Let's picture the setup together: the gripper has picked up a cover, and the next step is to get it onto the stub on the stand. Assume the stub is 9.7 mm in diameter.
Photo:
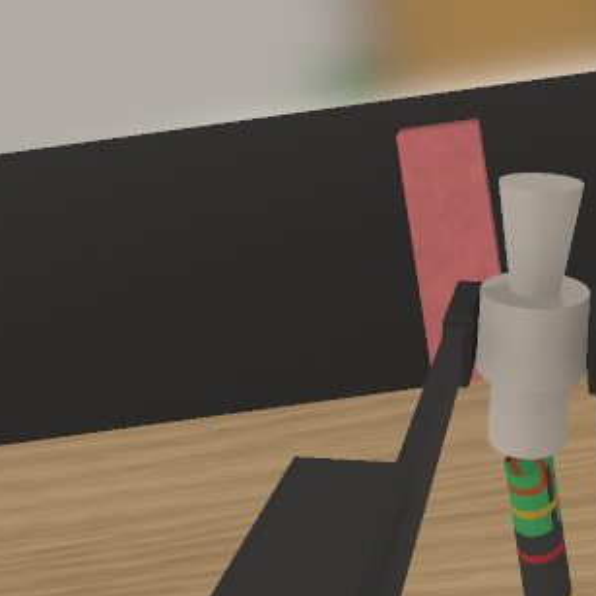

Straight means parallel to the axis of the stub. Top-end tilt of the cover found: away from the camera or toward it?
The top end is tilted 7° away from the camera.
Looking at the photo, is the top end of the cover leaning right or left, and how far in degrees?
Right, 12°
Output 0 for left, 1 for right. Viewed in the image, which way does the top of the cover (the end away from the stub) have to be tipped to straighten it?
0
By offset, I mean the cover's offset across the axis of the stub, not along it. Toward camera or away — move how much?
2 mm toward the camera.
